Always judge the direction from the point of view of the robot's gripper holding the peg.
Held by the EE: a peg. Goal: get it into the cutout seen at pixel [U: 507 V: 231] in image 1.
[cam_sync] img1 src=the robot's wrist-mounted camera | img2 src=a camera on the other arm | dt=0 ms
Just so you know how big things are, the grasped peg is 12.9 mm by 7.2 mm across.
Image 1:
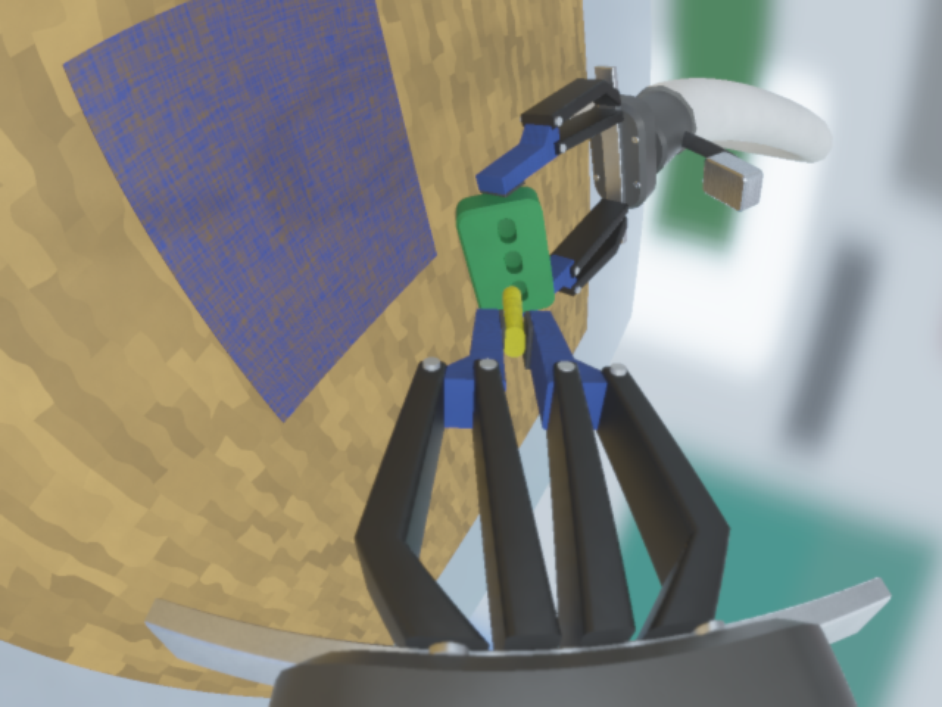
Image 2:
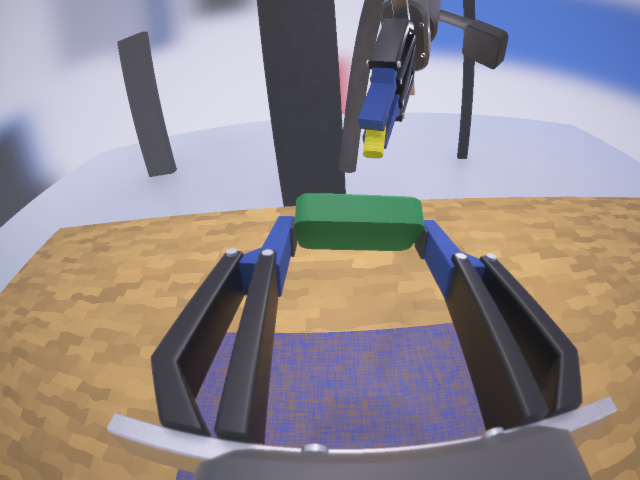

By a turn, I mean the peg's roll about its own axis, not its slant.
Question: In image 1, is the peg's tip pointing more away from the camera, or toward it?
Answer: away

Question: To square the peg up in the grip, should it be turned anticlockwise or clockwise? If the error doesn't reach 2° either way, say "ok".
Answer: clockwise
